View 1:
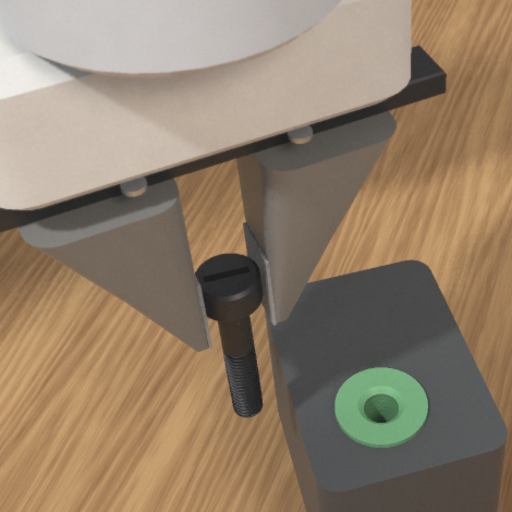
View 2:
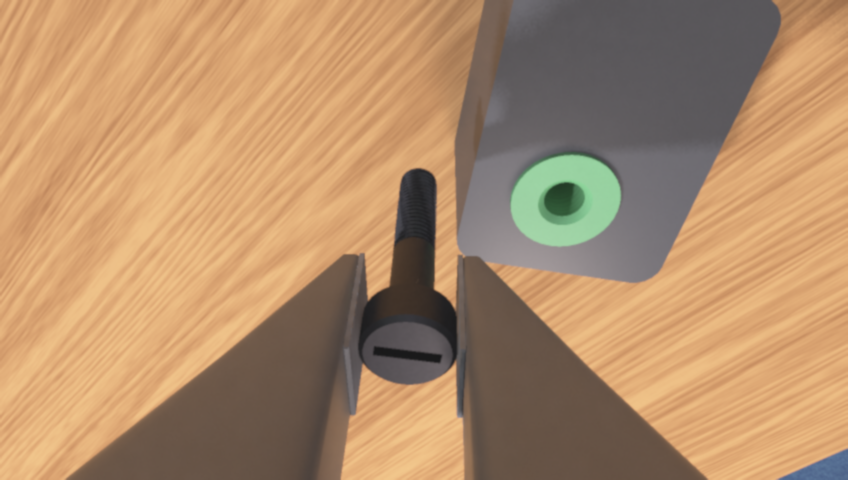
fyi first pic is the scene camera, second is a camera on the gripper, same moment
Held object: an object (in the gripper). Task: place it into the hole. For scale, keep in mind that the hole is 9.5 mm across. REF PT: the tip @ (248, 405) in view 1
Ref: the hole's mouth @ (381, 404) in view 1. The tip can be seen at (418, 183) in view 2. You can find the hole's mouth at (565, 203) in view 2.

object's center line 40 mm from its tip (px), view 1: (231, 303)
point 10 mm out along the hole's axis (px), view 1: (380, 381)
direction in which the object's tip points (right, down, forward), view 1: [0.03, 0.74, 0.67]
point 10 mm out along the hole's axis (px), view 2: (572, 227)
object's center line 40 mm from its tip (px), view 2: (410, 310)
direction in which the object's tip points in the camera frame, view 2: [0.03, -0.59, 0.80]
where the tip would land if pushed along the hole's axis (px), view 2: (419, 164)
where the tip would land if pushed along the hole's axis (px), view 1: (251, 424)
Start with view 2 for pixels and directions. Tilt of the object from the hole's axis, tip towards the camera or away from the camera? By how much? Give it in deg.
0 deg
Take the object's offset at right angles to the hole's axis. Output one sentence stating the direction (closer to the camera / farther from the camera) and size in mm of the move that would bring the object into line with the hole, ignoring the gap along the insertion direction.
Move it 15 mm farther from the camera.
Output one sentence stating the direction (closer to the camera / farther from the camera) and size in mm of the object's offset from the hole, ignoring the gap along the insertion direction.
The object is 15 mm closer to the camera.
